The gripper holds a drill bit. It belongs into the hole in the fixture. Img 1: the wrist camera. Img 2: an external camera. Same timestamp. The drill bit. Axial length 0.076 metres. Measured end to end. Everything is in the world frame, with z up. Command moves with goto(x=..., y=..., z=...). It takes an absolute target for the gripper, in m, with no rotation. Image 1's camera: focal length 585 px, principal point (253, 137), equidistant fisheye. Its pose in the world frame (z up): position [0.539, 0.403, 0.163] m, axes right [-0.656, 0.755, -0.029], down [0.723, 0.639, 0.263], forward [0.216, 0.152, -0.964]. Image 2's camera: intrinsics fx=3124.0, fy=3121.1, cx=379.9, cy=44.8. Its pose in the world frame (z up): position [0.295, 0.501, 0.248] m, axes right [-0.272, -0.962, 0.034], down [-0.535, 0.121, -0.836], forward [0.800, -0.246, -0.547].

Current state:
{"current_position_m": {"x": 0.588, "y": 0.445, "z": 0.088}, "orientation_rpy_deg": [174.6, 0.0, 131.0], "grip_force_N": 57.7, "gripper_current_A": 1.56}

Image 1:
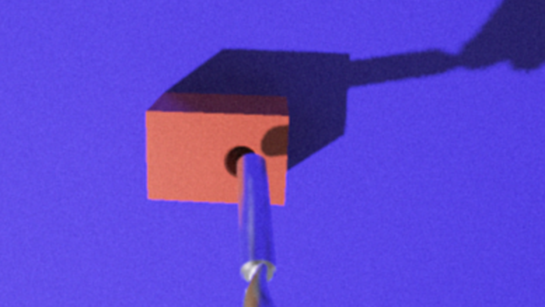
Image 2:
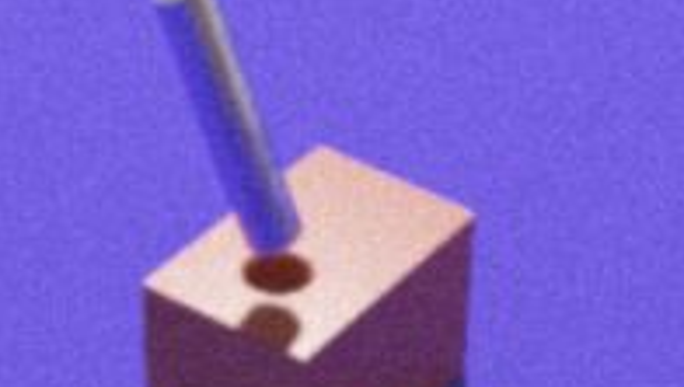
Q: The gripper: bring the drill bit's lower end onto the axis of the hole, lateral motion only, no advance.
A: goto(x=0.591, y=0.444, z=0.088)

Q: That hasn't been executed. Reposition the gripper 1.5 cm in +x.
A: goto(x=0.603, y=0.445, z=0.088)
